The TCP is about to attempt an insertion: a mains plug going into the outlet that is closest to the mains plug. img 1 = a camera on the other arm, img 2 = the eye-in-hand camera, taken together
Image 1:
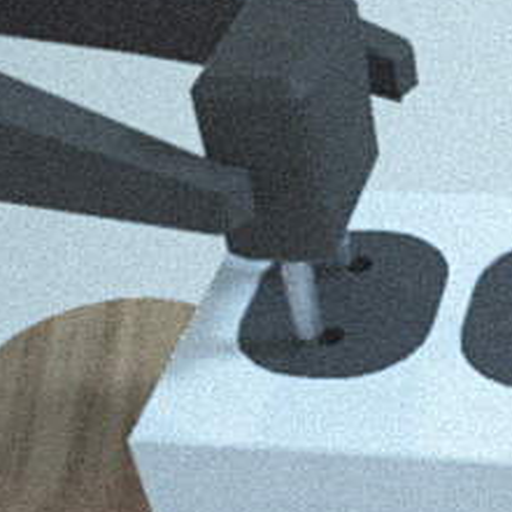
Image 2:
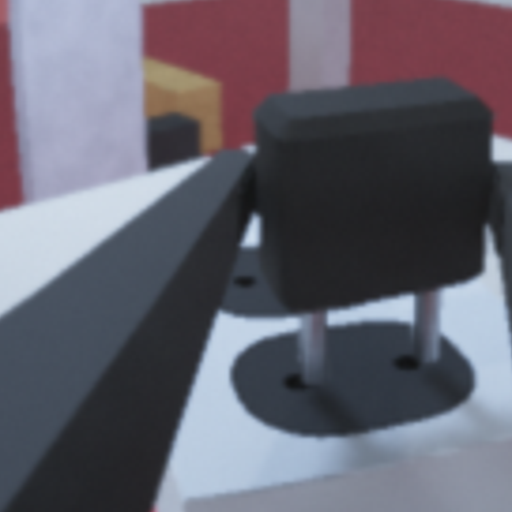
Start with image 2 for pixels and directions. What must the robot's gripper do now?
Move the mains plug 2.9 mm left and 1.6 mm farther from the camera. Then guide it straight in.
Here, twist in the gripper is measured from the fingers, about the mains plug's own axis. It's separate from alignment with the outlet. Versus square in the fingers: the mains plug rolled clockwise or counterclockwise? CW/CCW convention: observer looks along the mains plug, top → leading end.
Counterclockwise
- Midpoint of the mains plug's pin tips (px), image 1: (324, 296)
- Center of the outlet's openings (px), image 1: (345, 299)
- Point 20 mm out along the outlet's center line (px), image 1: (325, 196)
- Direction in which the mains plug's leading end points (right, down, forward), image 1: [0.03, 0.76, 0.65]
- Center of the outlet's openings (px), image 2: (353, 372)
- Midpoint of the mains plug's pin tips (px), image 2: (371, 369)
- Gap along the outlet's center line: 2.0 mm
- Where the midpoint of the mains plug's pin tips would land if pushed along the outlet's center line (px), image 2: (370, 378)
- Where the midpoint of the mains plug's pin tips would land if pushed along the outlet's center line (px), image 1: (326, 306)
